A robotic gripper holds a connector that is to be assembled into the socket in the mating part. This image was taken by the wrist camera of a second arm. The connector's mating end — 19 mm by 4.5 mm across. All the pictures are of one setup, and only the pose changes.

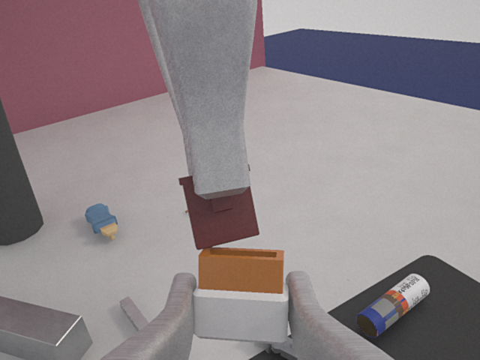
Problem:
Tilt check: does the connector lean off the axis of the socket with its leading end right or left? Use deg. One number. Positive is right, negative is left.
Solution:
12
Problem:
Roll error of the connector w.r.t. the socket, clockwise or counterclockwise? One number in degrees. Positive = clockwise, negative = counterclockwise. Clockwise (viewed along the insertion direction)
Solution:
-20
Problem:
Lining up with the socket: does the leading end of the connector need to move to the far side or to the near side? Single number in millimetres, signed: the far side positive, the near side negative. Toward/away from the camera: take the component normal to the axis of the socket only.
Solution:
-5
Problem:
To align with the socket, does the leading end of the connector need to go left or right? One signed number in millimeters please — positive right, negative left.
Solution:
4
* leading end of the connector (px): (227, 241)
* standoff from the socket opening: 2 mm

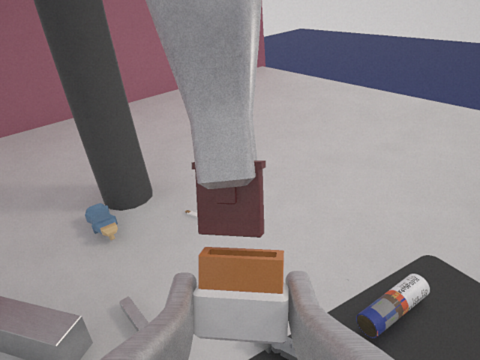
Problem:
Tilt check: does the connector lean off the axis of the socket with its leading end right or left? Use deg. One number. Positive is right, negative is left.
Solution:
2
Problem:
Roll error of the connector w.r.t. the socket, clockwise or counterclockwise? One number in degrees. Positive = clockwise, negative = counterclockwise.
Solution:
10
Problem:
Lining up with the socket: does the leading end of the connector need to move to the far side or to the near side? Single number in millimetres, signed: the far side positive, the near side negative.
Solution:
-3
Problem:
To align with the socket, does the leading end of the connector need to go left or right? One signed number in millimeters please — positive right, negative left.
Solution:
3
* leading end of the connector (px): (231, 234)
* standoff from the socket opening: 5 mm

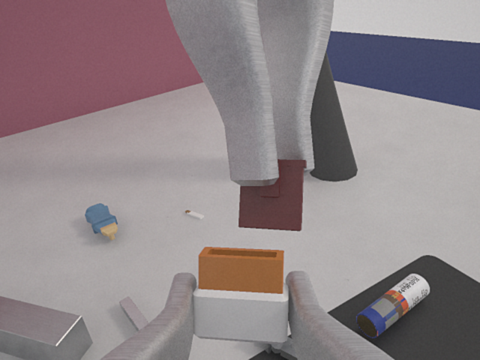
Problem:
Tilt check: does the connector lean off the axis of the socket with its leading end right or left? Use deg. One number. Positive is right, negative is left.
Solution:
-2
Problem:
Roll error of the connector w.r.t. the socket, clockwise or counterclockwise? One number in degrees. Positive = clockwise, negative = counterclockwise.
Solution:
7
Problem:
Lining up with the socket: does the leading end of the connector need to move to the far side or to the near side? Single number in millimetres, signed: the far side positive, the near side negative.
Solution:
-9
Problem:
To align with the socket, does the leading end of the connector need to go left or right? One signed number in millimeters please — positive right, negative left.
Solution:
-8
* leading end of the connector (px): (269, 229)
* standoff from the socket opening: 5 mm
